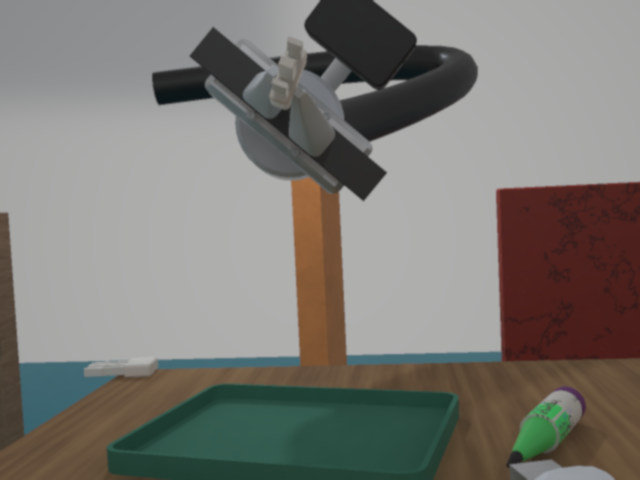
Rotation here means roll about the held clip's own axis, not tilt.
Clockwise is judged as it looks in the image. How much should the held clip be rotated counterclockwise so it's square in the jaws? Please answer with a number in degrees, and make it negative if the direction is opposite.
-19
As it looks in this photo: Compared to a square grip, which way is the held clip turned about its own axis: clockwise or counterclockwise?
counterclockwise
